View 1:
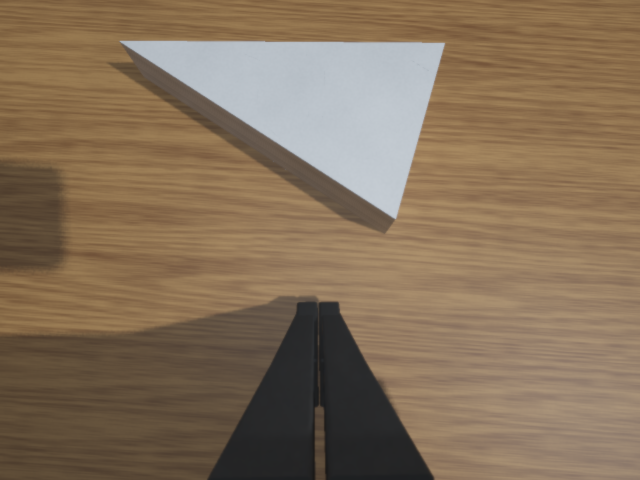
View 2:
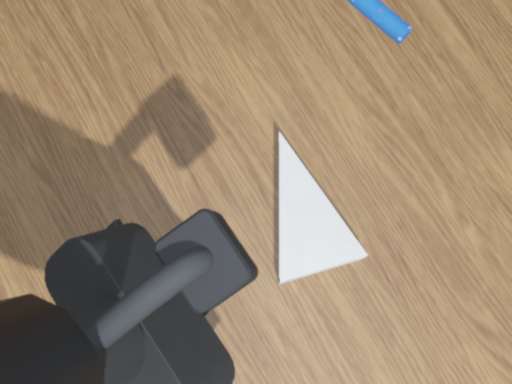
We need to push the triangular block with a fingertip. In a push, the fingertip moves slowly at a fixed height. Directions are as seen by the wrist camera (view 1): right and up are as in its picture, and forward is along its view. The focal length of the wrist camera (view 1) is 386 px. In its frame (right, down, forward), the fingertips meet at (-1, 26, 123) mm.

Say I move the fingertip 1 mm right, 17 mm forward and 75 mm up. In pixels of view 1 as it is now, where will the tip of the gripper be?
(320, 104)

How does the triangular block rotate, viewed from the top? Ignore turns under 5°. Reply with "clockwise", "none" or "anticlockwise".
anticlockwise
